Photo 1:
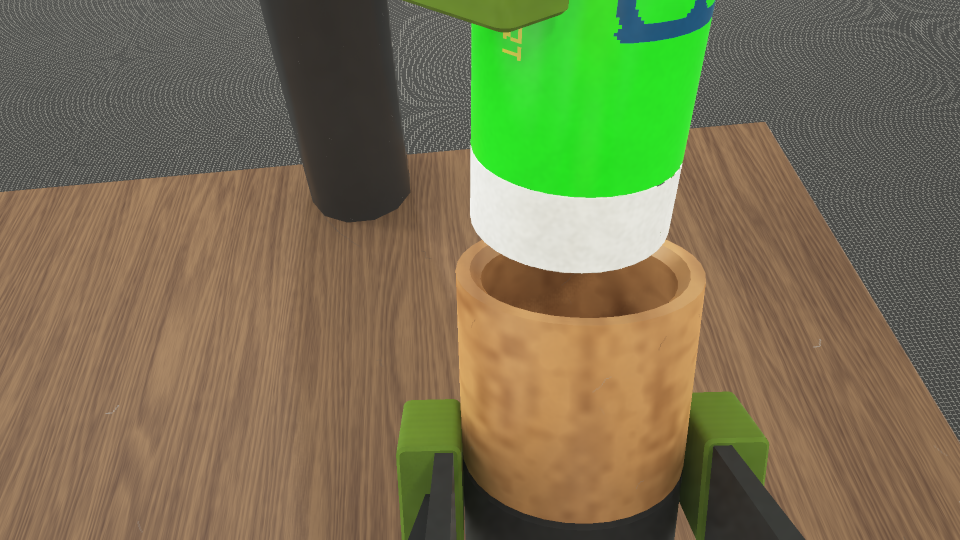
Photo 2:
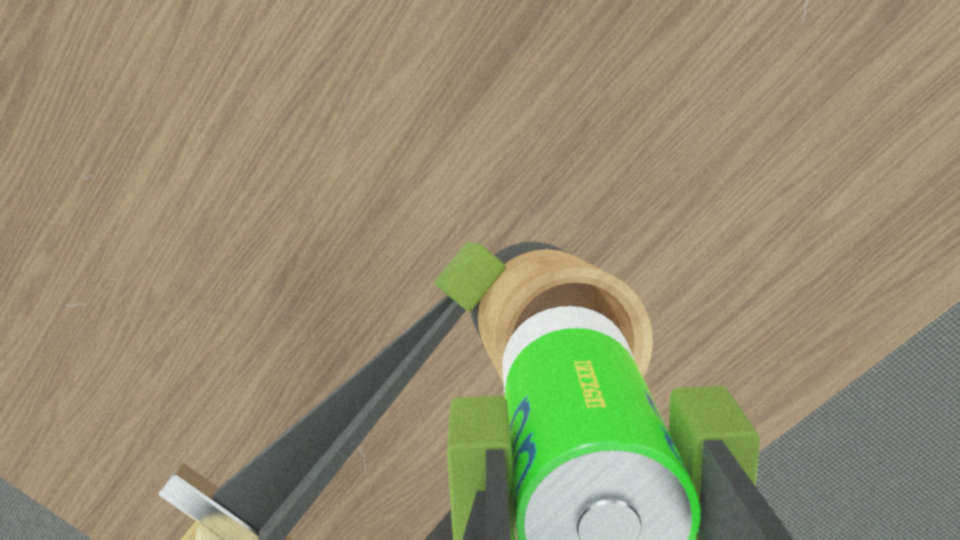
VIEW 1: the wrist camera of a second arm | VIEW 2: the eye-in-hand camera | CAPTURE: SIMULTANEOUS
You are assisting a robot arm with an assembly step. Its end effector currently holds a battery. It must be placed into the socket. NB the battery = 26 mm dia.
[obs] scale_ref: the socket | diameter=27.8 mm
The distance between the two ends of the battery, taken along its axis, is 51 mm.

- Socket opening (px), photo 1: (578, 266)
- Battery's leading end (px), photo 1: (568, 217)
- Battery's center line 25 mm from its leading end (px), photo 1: (587, 27)
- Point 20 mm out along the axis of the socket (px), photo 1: (583, 127)
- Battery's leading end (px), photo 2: (566, 364)
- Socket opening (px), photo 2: (574, 346)
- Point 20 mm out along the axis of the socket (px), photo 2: (601, 373)
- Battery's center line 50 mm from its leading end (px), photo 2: (608, 523)
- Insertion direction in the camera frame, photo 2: [-0.11, -0.16, 0.98]
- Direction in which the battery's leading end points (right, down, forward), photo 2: [0.01, -0.33, 0.94]
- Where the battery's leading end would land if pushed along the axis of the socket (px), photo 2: (556, 353)
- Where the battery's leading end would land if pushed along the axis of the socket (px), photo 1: (566, 278)

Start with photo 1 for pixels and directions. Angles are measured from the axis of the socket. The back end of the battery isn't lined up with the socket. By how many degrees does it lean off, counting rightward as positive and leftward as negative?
+3°

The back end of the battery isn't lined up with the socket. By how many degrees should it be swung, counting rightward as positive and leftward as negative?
-3°

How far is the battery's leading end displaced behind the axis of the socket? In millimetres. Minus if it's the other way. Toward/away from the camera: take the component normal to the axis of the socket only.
-4.1

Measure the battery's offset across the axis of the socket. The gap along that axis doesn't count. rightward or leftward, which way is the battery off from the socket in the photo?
leftward

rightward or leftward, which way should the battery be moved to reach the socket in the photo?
rightward

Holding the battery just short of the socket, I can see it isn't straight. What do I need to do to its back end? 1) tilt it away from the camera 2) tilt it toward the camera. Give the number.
1

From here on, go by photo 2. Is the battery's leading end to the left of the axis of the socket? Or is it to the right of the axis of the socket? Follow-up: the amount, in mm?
Left, 4.1 mm

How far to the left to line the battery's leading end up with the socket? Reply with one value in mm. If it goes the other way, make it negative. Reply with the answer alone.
-4.1
